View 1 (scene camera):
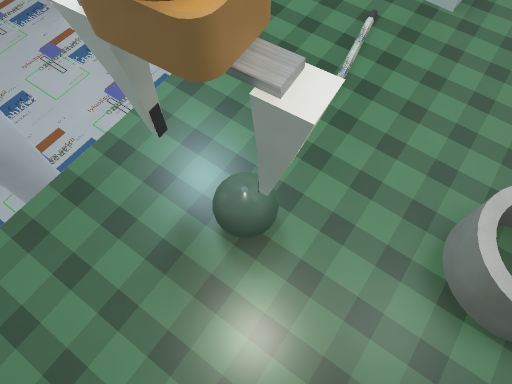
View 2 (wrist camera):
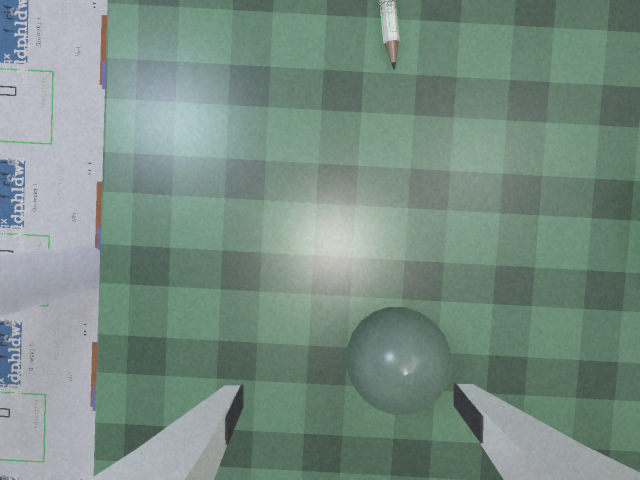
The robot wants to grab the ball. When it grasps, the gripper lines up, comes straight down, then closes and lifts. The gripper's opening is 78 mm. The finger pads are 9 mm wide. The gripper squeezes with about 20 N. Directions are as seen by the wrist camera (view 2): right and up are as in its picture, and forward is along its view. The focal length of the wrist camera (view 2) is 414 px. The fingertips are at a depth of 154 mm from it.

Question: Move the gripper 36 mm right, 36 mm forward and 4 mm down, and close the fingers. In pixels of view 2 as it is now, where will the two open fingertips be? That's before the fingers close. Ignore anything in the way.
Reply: (336, 374) and (506, 373)

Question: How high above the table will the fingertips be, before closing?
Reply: 28 mm

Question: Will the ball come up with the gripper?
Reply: Yes
